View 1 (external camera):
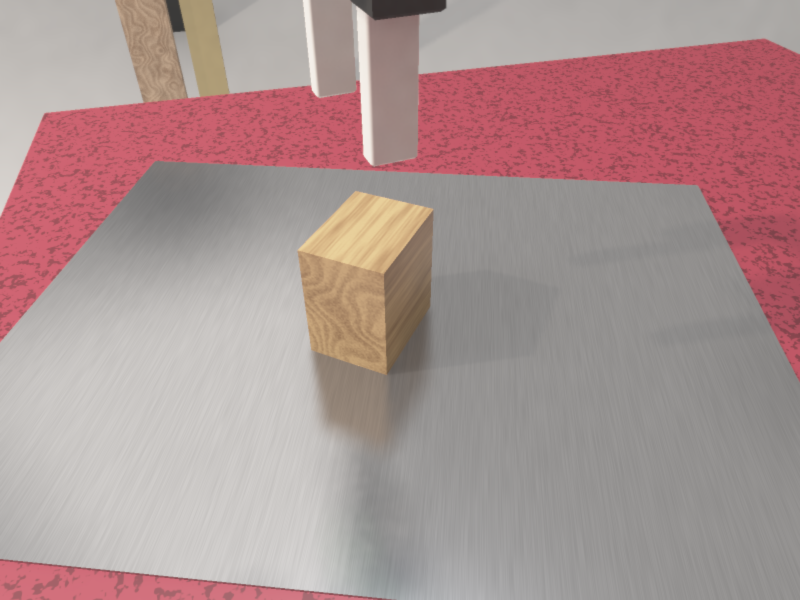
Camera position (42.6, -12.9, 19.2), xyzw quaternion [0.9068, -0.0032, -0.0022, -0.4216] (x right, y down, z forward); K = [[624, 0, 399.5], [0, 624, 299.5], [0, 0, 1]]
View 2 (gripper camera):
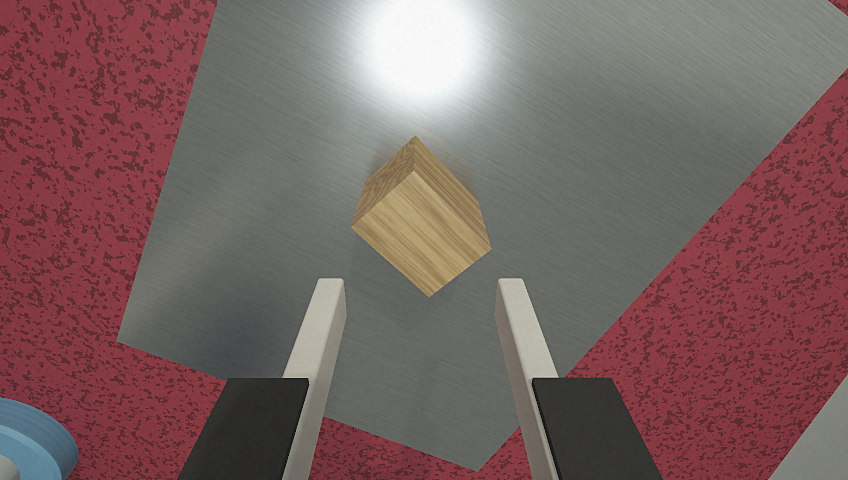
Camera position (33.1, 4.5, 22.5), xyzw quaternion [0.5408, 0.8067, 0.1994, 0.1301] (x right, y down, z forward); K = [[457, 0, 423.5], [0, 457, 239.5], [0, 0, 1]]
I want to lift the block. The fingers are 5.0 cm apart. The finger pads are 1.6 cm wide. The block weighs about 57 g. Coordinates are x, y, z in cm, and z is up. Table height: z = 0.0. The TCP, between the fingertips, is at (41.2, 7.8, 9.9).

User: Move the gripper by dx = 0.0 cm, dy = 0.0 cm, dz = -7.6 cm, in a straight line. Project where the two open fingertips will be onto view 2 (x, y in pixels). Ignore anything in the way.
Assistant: (368, 206) and (472, 206)

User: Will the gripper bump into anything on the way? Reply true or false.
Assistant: true

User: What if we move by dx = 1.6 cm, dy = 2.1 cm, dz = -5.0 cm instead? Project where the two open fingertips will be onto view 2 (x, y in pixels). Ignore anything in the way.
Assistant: (396, 275) and (506, 275)

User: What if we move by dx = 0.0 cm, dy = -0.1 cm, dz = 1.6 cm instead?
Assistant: (334, 326) and (499, 326)
